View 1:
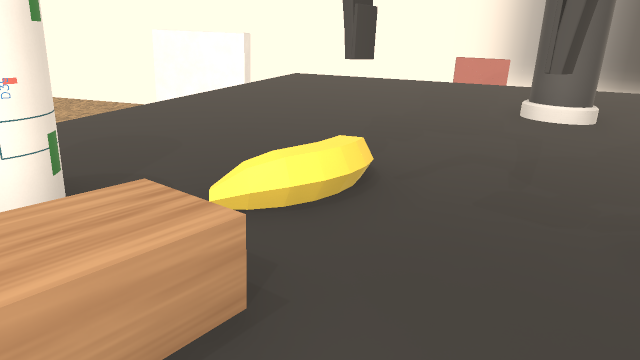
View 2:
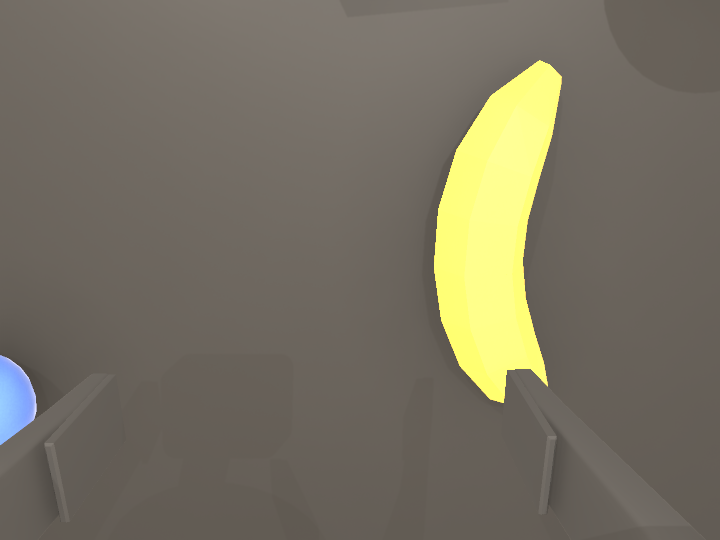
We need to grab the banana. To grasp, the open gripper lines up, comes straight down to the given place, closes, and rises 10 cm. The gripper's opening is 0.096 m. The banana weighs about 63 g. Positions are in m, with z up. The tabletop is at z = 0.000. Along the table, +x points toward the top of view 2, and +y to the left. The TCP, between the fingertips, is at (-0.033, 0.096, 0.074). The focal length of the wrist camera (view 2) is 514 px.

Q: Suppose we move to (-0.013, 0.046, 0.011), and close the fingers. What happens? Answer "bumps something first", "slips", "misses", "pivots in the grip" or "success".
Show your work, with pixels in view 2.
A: Open fingertips: (329, 260) and (594, 258)
Their height above the table: 0.011 m
Way in: clear.
The fingers overlap it by 0.017 m from their tips.
Width at the pads: 0.032 m
Once gripped, the pads press on it head-on.
Weight: about 63 g
Center of mass: (494, 262), 0.006 m horizontally from the middle of where it's gripped
The pads can hold that.
Answer: success
